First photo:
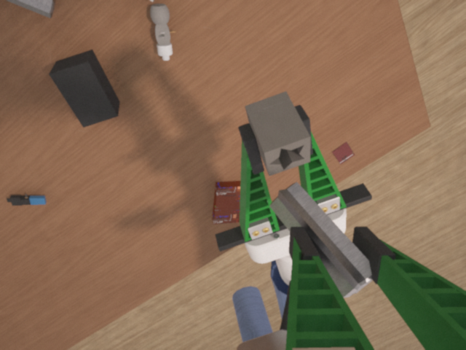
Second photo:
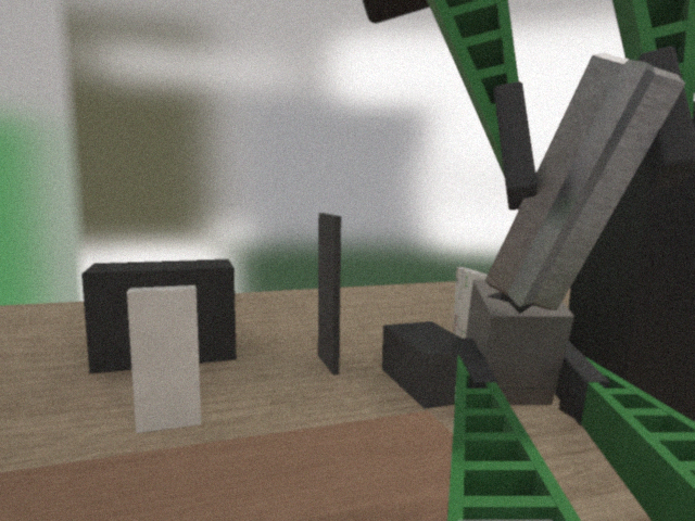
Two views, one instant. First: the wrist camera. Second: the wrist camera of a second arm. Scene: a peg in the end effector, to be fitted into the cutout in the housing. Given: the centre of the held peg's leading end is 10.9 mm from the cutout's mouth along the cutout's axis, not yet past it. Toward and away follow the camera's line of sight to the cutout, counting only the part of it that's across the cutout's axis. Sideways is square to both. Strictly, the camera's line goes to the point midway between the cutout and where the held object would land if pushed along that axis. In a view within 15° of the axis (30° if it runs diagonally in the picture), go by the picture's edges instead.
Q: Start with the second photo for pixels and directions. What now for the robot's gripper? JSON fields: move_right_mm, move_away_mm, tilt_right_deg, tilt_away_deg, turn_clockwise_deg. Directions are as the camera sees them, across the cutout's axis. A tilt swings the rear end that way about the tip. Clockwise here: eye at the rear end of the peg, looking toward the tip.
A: {"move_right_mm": 0.7, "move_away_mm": 19.5, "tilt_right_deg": -15, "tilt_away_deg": -7, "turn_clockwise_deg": -1}
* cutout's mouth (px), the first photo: (288, 157)
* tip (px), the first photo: (283, 194)
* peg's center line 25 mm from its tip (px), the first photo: (311, 227)
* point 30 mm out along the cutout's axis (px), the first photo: (310, 204)
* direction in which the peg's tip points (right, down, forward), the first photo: [-0.52, -0.68, 0.52]
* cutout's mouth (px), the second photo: (520, 296)
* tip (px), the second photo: (518, 294)
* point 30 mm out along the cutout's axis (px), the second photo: (536, 208)
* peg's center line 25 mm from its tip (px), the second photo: (560, 213)
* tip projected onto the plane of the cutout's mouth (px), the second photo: (512, 327)
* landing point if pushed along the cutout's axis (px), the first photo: (277, 178)
